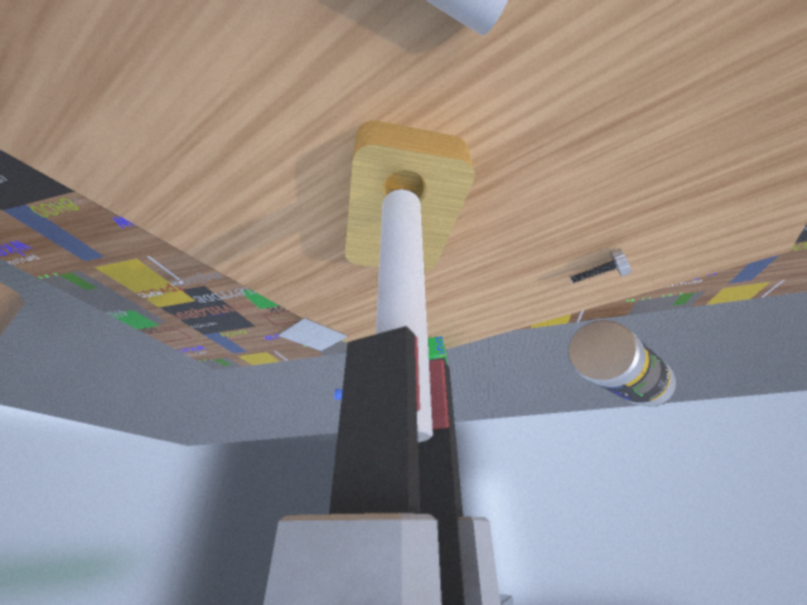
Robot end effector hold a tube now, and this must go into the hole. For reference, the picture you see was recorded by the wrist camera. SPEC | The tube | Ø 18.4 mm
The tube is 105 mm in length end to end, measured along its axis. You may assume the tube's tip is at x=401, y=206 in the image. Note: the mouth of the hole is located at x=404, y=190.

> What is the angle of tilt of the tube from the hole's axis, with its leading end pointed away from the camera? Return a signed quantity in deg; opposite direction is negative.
1

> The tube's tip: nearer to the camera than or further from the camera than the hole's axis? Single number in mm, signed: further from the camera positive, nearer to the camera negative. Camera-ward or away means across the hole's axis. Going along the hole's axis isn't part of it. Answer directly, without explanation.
3

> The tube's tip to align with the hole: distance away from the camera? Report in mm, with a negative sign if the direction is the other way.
-3

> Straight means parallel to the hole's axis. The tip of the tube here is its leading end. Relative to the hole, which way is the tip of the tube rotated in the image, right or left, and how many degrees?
Right, 2 degrees

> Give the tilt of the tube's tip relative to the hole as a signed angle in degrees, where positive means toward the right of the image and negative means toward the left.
+2°
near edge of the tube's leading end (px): x=400, y=189
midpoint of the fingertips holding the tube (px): x=402, y=354
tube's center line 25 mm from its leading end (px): x=401, y=243
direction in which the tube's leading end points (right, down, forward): [0.00, -0.82, 0.57]
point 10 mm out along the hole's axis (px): x=405, y=203
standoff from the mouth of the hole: 8 mm
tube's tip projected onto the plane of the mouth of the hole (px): x=400, y=196
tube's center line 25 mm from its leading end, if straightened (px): x=403, y=243
